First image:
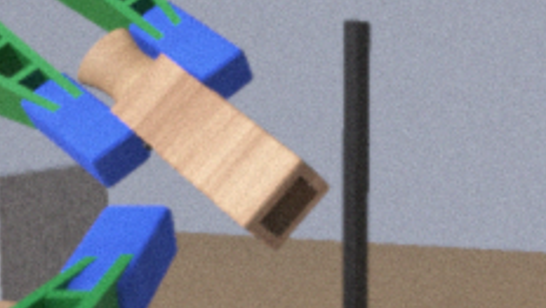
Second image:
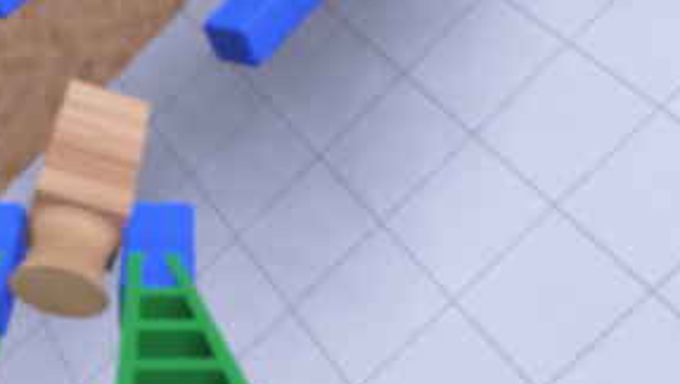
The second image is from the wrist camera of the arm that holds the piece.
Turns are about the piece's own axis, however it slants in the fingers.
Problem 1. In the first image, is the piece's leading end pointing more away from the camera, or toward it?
Toward
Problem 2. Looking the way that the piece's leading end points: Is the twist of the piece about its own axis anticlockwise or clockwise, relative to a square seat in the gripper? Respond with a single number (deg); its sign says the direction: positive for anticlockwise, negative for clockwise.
-17
